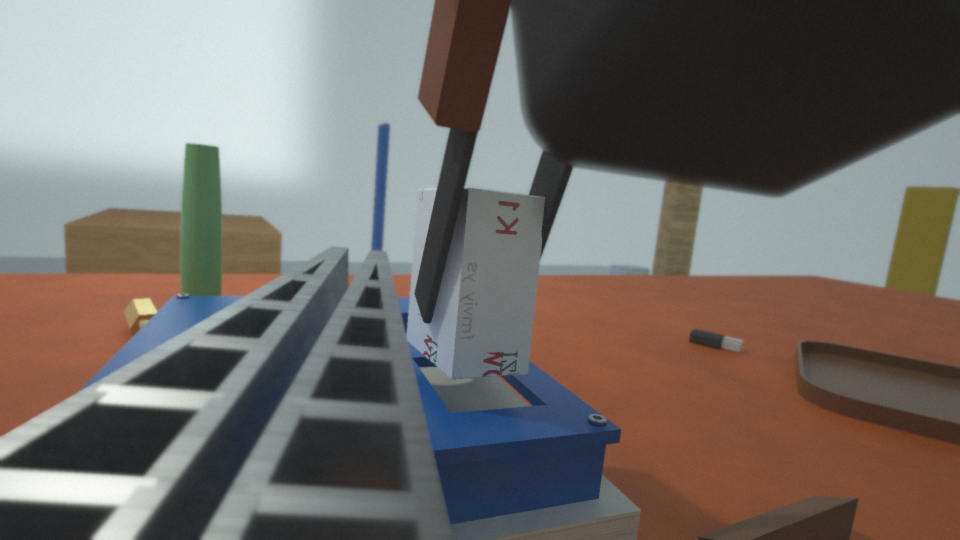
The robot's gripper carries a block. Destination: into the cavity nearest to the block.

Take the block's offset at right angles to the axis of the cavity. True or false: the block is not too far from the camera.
False
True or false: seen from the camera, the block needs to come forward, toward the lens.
True
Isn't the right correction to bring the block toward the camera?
Yes
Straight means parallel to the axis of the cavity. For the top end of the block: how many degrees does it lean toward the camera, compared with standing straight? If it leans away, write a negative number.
-2°
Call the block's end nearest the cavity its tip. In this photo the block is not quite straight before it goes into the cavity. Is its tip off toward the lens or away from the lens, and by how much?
Toward the lens, 2°
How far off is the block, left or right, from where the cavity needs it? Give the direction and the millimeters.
5 mm left
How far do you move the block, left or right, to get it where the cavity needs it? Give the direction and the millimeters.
5 mm right
